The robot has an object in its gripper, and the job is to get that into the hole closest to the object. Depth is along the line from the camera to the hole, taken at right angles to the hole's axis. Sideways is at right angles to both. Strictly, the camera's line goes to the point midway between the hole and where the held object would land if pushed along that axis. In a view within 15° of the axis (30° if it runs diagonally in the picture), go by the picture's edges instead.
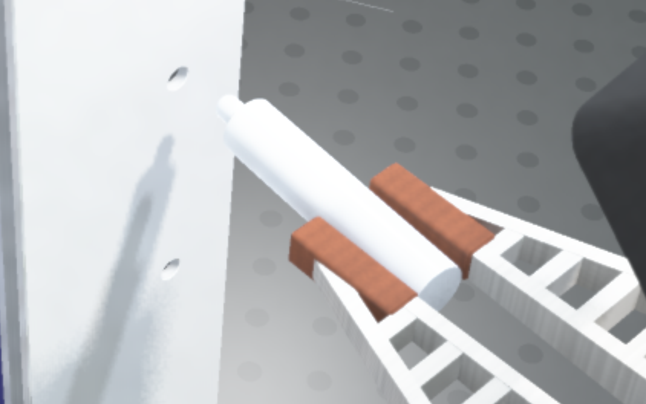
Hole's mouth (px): [178, 78]
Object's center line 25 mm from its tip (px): [308, 179]
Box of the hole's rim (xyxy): [168, 67, 187, 89]
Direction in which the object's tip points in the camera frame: [-0.61, -0.52, 0.60]
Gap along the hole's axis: 12 mm
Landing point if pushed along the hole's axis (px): [183, 72]
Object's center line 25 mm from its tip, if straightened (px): [315, 175]
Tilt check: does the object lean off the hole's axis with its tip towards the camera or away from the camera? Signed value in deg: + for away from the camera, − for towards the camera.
2
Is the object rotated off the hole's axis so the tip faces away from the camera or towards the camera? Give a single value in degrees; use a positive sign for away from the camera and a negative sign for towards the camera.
2
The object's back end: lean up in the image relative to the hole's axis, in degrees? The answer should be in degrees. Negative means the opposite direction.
-3
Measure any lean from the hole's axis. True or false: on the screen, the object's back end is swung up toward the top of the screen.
False
